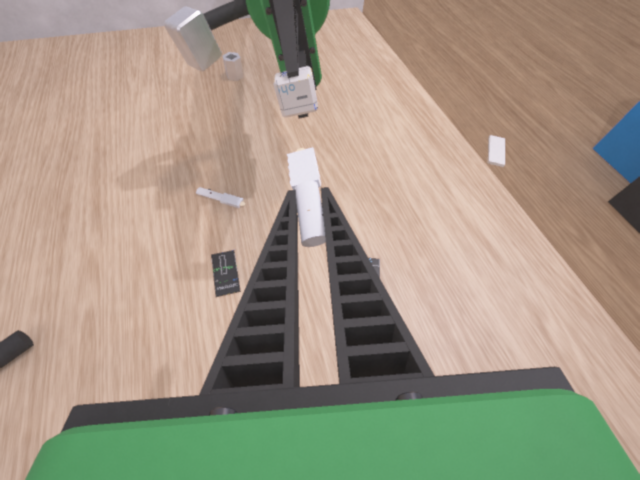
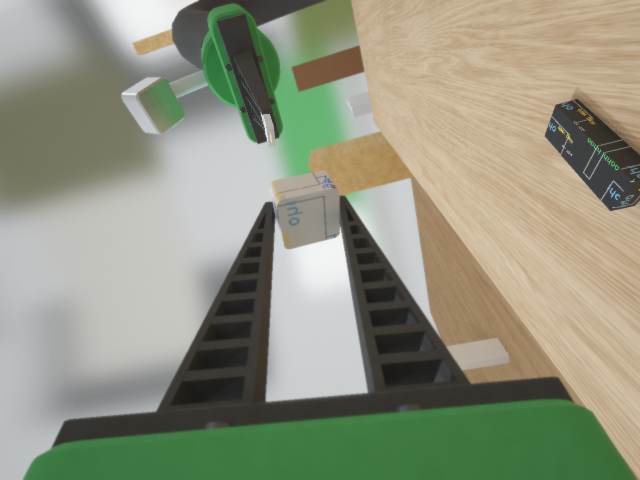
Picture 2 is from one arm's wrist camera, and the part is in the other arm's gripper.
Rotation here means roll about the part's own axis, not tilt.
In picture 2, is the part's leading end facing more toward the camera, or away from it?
toward
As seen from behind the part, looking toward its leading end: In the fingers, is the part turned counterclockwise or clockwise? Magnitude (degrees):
9.3° counterclockwise
